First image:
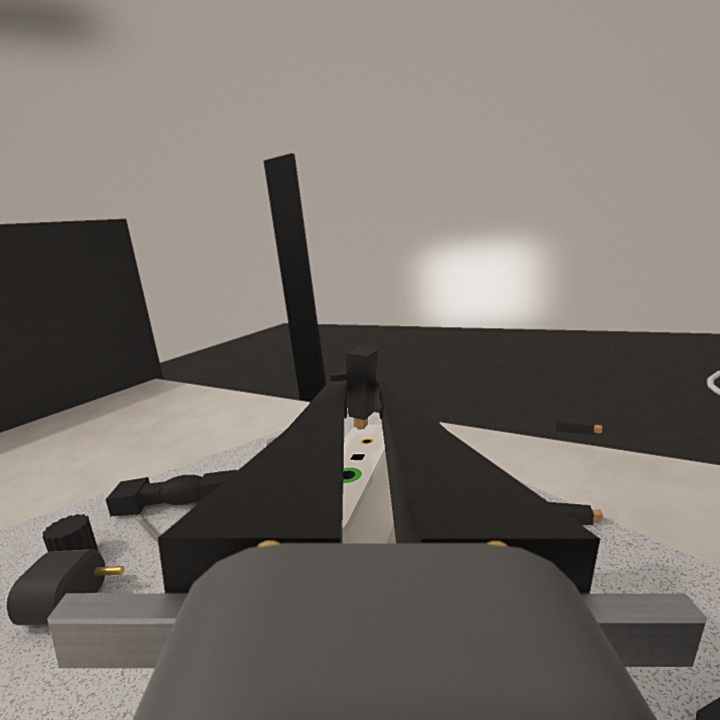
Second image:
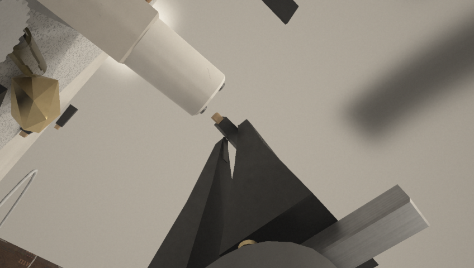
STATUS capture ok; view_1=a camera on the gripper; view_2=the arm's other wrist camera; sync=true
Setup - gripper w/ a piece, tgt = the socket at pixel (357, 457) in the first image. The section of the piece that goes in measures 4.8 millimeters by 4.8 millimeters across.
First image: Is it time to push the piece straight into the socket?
Not yet. Swing the piece's back end 7° left, pivoting on its tip. Twist it 9° counterclockwise, as seen from its back end. Shift the piece 3 mm left and 5 mm away from the camera. Then guide it straight in.

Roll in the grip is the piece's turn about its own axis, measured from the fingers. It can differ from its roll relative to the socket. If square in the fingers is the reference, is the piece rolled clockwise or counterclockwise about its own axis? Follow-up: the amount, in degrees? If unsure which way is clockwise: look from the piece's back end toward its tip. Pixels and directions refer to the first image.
Can't tell exactly from this view: somewhere between 33° clockwise and 8° counterclockwise. A closer look or another angle would help.
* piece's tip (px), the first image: (360, 425)
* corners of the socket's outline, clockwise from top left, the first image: (353, 453), (365, 454), (361, 460), (349, 459)
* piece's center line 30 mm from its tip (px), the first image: (362, 356)
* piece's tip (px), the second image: (214, 115)
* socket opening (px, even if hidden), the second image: (196, 91)
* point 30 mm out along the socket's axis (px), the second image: (233, 121)
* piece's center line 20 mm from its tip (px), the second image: (235, 137)
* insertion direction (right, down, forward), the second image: [-0.74, -0.59, -0.32]
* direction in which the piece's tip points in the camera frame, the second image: [-0.66, -0.68, -0.33]
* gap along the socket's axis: 17 mm
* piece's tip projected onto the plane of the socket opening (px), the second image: (192, 98)
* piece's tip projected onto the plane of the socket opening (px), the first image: (365, 462)

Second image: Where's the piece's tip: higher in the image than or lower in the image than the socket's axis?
lower

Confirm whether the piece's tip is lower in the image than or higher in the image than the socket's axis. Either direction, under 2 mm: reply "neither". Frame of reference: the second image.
lower
